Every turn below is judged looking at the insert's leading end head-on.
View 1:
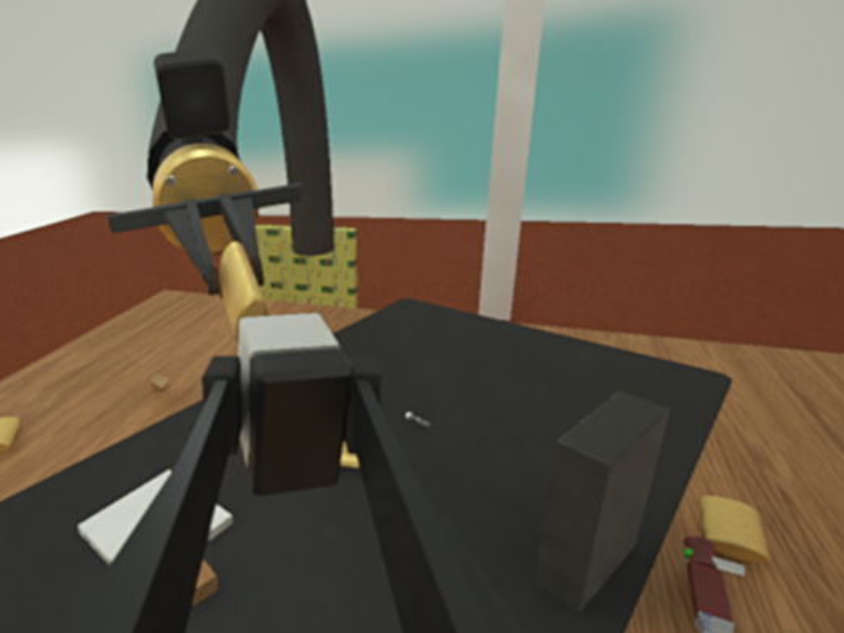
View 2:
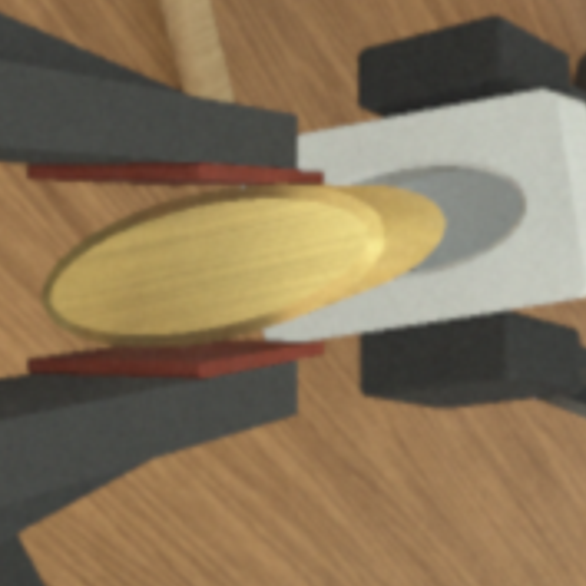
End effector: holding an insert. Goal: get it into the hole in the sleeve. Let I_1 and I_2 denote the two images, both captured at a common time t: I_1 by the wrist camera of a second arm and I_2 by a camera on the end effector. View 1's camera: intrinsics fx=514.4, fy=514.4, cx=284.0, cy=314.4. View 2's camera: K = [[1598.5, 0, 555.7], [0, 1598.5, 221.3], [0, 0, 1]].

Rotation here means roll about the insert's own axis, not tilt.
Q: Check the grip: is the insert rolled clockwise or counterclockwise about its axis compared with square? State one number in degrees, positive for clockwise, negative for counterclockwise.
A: 12.3
